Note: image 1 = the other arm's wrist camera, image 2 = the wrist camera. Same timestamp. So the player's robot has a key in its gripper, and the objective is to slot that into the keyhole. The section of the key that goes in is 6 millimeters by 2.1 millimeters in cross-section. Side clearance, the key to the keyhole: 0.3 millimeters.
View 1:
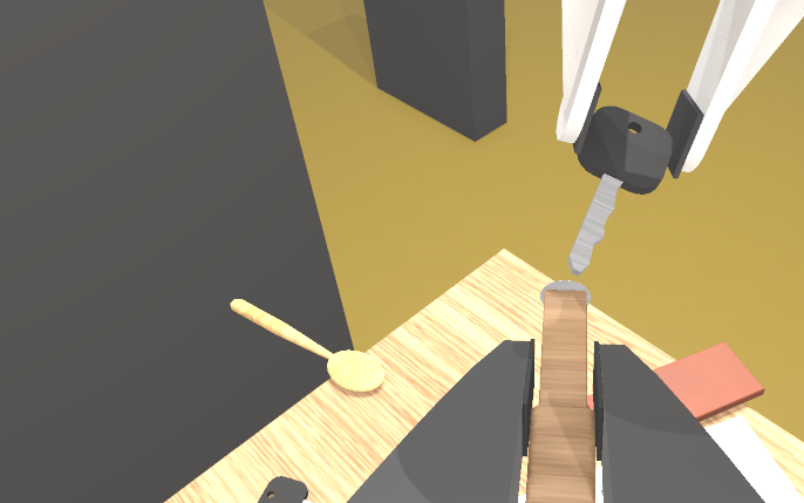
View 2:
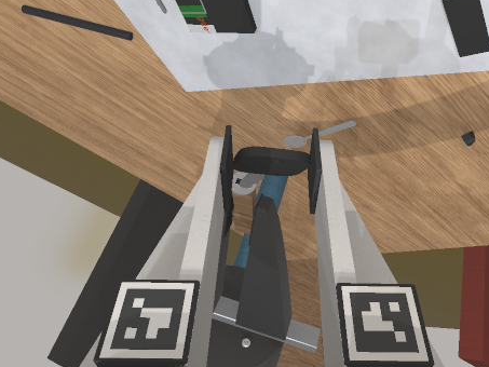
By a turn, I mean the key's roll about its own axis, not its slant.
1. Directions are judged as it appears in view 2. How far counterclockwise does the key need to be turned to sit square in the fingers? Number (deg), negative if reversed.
1
